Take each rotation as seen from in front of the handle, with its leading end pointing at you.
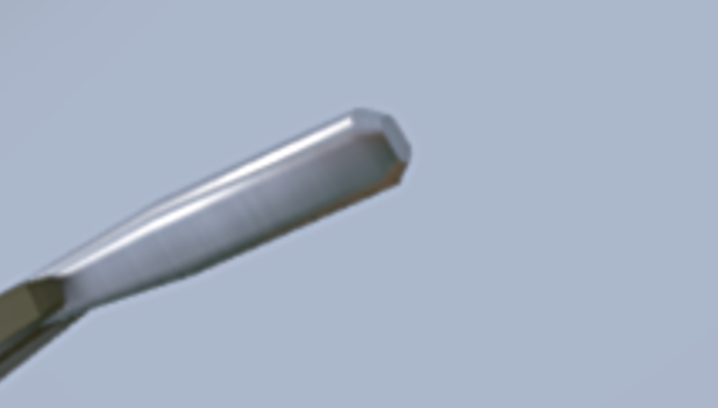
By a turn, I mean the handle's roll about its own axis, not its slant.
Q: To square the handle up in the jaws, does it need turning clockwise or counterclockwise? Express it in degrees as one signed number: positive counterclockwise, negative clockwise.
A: -19
